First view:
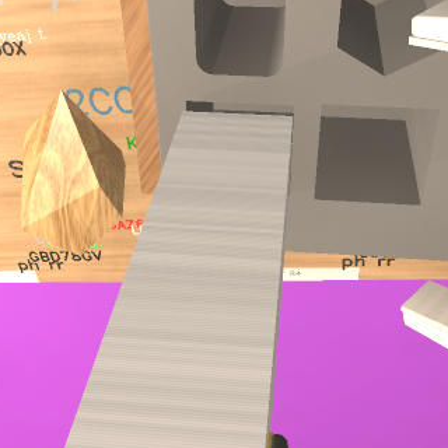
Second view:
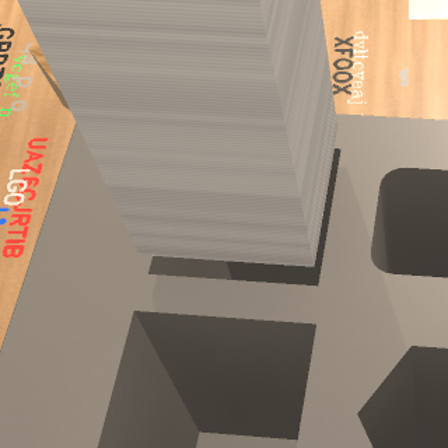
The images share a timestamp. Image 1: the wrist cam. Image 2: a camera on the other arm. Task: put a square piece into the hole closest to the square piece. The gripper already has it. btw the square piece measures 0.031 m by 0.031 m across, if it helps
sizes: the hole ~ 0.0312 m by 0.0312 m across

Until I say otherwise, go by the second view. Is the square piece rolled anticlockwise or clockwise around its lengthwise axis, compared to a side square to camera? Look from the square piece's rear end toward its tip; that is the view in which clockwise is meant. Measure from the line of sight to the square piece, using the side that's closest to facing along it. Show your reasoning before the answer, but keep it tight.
Across its tip, its midline runs from (159, 184) to (326, 194)
Square to the camera, that would run from (158, 211) to (324, 167)
So it's rolled about 23° clockwise
So: Clockwise
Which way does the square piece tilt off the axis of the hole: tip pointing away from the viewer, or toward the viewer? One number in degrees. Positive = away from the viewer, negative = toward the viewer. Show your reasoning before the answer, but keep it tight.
Tip at (242, 189)
30 mm back along its center line: (208, 72)
If it were straight, that would be at (208, 72)
The difference has a component of 0.0 px away from the viewer
At about 4.75 px/mm, that's 0.0 / 4.75 = 0.0 mm
Its rear end leans asin(0.0 / 30) = 0° that way
So: 0
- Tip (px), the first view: (237, 161)
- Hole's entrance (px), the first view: (239, 150)
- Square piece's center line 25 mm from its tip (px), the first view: (227, 210)
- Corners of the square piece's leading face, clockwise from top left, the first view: (182, 111), (292, 116), (288, 207), (188, 201)
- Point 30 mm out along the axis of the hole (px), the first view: (228, 208)
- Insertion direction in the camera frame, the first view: [0.10, -0.62, 0.78]
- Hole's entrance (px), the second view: (247, 209)
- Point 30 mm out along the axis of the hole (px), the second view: (216, 99)
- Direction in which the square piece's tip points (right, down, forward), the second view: [0.03, 0.48, 0.88]
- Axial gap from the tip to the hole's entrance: 6.2 mm
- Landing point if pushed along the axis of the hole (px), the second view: (248, 209)
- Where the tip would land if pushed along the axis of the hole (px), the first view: (239, 150)
